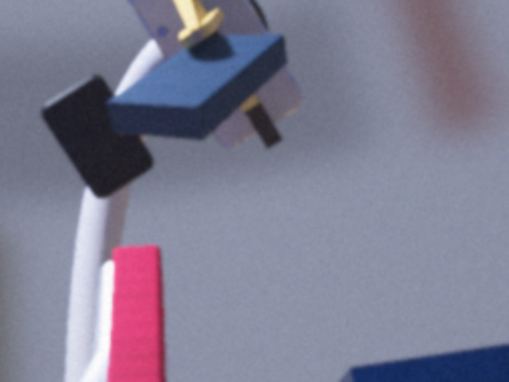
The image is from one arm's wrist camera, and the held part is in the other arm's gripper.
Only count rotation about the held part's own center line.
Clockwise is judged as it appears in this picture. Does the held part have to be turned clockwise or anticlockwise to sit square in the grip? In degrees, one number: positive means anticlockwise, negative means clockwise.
26.1
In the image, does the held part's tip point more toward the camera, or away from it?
Toward
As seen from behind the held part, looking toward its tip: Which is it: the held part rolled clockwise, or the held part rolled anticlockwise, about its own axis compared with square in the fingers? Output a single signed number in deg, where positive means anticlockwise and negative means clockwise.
26.1
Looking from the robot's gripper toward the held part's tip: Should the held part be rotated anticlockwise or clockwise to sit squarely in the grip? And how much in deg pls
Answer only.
Clockwise, 26.1°
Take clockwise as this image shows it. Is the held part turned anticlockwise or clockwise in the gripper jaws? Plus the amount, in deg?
Clockwise, 26.1°
